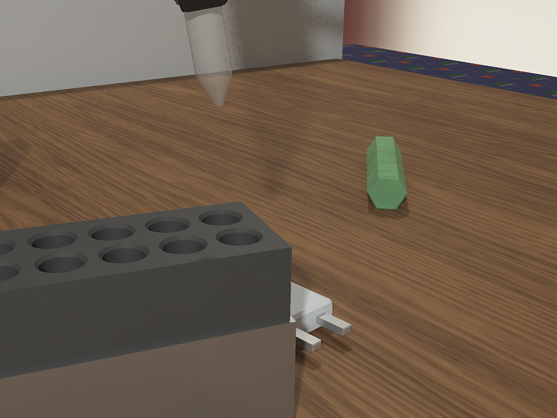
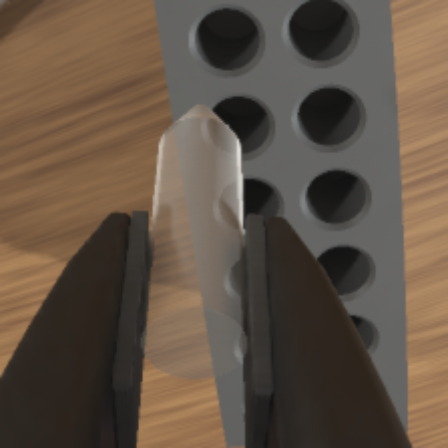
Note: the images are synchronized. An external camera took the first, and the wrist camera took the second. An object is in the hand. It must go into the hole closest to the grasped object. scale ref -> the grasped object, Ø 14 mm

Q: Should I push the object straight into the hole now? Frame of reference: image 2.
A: No. Tilt the object's back end 5° to the left and 9° nearer to the camera, pivoting on its leading end. Shift the object 2.7 mm to the right. Then guide it straight in.
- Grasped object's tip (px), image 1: (219, 104)
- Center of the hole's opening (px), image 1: (220, 217)
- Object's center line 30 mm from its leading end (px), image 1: (205, 26)
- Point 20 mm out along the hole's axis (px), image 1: (220, 169)
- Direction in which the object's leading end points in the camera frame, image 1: [0.14, 0.89, 0.43]
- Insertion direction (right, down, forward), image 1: [-0.01, 0.94, 0.34]
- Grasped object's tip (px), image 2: (200, 112)
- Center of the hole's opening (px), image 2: (226, 41)
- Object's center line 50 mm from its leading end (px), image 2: (195, 305)
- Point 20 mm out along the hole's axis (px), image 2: (222, 70)
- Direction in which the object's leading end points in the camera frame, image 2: [0.01, -0.51, 0.86]
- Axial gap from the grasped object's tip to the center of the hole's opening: 45.0 mm
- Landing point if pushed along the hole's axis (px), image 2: (215, 38)
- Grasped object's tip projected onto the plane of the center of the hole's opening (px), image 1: (221, 215)

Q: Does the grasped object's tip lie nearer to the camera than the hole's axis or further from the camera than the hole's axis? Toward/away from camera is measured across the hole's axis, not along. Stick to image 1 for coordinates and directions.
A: Further
